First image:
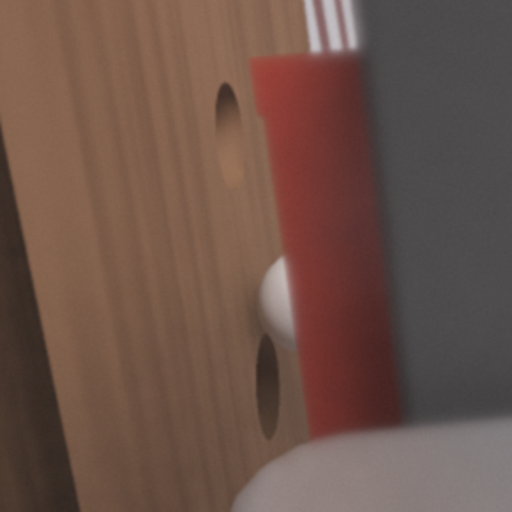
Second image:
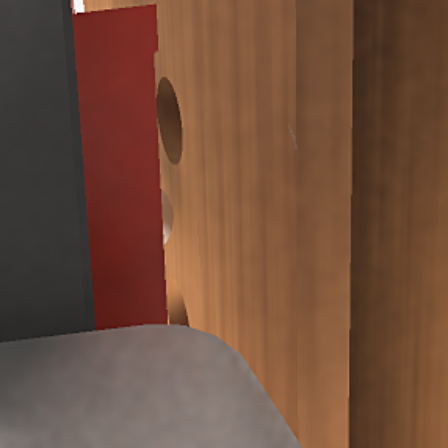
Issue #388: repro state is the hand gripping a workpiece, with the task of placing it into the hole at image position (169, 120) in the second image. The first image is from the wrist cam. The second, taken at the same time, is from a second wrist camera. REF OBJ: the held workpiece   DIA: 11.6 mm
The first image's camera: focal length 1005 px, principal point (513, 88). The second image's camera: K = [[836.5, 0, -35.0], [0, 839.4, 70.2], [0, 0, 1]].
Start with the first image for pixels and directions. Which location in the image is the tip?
(258, 304)

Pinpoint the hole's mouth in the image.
(268, 386)

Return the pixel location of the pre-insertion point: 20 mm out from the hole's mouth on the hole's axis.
(437, 369)

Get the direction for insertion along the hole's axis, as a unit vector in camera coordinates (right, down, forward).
[-1.00, 0.09, -0.03]

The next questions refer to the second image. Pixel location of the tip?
(171, 212)

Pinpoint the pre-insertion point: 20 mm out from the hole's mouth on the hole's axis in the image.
(24, 137)

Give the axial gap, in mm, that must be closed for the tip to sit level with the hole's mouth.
1.2 mm

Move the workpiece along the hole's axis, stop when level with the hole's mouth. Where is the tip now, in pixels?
(180, 211)

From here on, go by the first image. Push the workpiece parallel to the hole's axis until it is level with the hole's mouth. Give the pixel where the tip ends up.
(247, 305)

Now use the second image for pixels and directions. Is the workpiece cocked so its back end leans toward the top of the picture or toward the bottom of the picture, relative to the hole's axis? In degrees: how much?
1° up

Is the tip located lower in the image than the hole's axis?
Yes

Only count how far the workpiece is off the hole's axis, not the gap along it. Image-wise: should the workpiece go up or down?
Up

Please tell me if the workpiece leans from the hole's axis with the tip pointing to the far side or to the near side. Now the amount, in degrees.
1° to the near side
